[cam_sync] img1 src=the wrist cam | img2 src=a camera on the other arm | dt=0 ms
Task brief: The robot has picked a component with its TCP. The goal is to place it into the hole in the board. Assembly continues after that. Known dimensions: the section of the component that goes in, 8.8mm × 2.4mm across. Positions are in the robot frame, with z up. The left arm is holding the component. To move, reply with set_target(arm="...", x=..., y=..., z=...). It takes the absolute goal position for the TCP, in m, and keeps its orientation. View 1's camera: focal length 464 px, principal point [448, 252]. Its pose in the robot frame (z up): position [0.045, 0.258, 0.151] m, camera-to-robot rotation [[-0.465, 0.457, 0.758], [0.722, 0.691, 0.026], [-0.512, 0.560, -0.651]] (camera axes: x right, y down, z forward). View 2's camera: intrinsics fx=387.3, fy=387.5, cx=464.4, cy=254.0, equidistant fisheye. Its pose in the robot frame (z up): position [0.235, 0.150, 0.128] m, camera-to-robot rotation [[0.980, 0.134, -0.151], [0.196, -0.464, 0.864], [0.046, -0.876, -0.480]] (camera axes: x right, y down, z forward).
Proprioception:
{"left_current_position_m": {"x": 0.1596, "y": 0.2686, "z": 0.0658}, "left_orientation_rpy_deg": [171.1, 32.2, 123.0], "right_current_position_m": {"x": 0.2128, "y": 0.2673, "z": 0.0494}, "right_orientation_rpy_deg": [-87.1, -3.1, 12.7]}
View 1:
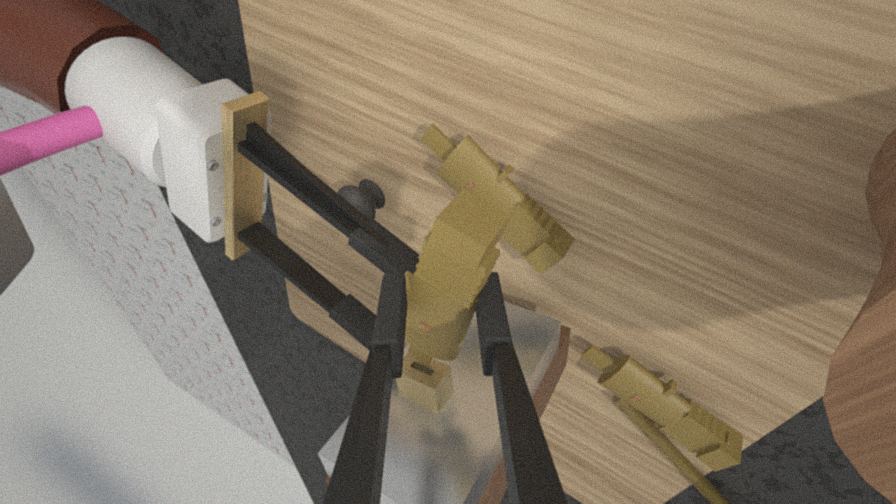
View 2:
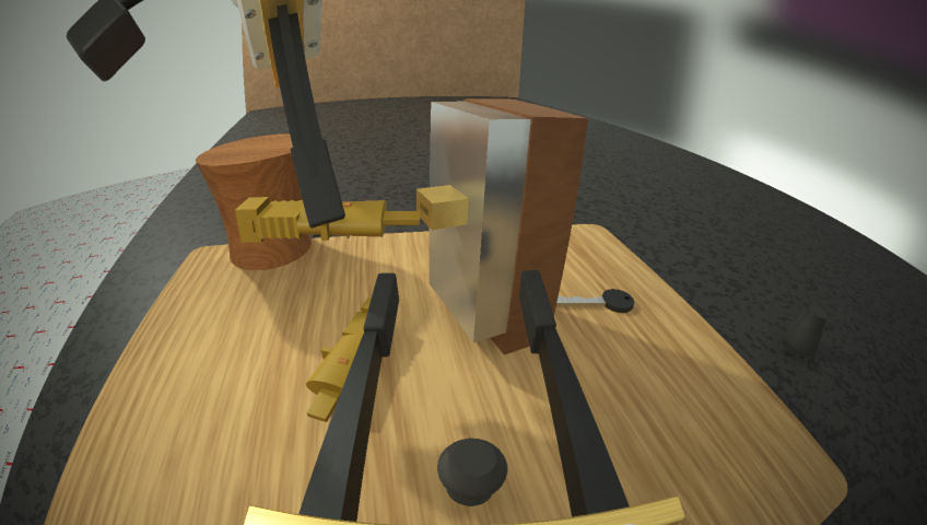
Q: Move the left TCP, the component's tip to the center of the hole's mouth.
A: set_target(arm="left", x=0.1602, y=0.2723, z=0.0682)
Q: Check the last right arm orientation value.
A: [-87.1, -3.1, 12.7]
